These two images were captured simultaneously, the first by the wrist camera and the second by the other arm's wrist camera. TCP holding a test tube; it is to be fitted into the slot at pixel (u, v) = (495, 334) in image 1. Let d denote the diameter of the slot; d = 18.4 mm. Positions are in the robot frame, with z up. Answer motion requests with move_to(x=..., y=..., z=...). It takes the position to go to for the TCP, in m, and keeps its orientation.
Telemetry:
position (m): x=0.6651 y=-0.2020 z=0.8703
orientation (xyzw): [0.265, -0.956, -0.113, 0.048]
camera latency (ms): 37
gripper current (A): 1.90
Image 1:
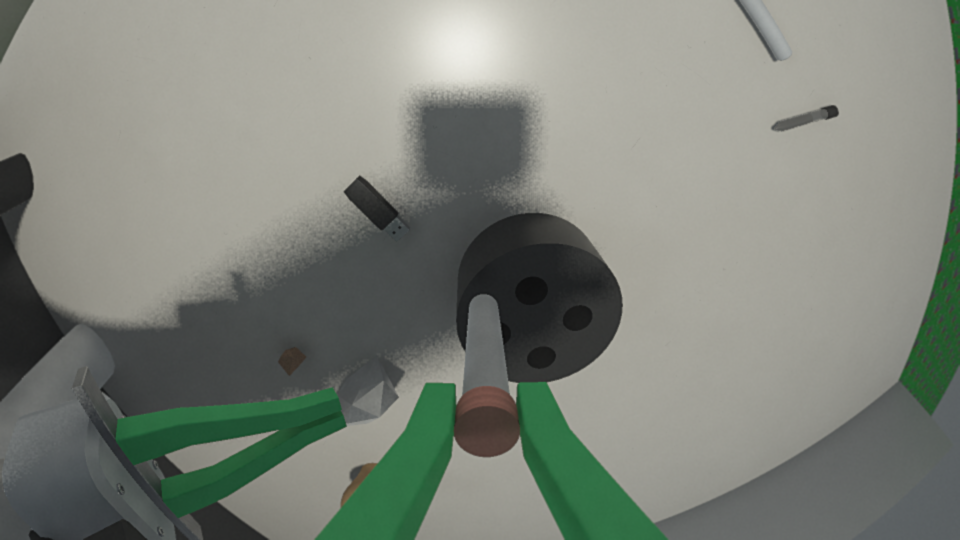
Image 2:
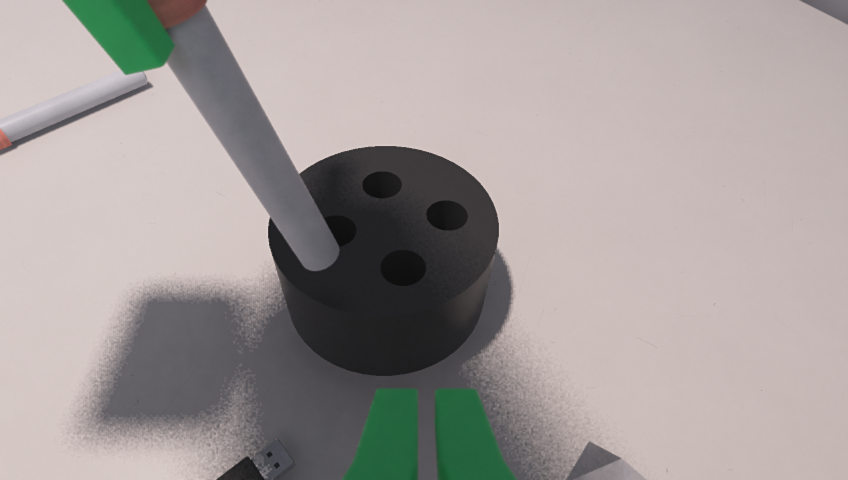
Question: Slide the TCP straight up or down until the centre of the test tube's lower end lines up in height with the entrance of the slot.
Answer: move_to(x=0.6651, y=-0.2020, z=0.8534)
